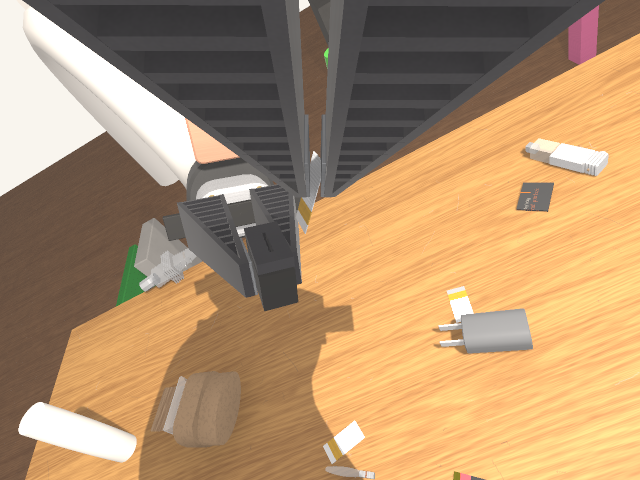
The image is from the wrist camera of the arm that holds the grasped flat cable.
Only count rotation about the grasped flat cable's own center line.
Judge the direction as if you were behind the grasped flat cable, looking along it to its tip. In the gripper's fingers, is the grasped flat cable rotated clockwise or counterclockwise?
counterclockwise
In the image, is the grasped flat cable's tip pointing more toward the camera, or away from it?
away
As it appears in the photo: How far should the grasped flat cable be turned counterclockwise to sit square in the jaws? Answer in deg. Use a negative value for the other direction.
-18.1
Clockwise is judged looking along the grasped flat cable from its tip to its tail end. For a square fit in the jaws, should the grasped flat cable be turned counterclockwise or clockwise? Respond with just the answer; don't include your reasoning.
counterclockwise
